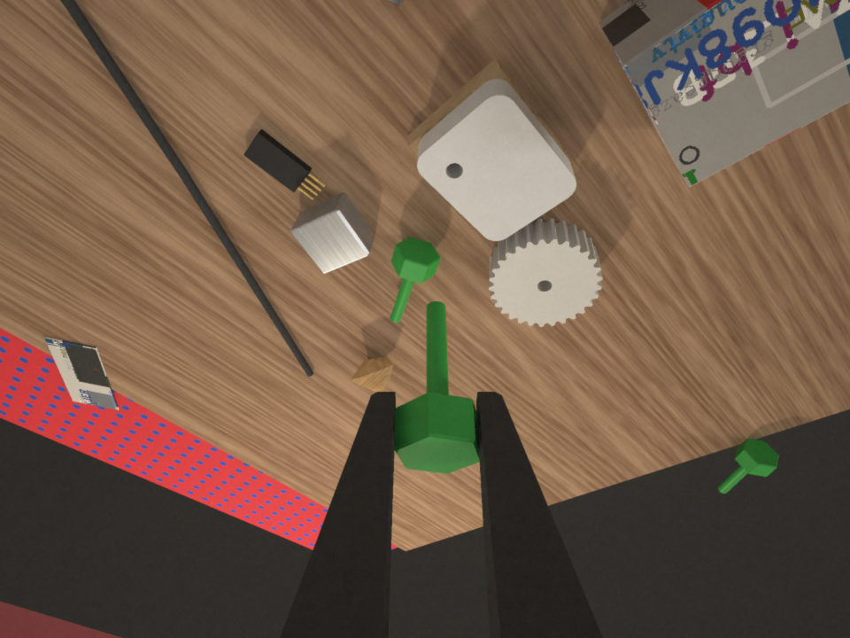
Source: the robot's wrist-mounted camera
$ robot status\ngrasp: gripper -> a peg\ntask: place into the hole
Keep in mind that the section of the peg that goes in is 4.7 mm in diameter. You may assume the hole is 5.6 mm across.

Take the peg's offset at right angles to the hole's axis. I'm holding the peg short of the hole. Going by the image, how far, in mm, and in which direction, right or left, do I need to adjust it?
4.9 mm, right
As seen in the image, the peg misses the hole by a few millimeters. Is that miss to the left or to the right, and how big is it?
To the left, 4.9 mm
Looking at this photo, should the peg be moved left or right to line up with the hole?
It should be moved right.
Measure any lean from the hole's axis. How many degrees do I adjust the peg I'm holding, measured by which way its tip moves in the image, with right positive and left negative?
2°
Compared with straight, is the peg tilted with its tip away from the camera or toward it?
It's tilted with its tip toward the camera.
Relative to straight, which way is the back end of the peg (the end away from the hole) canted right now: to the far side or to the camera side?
Far side
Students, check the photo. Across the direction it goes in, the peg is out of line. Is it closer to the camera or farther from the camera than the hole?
Closer
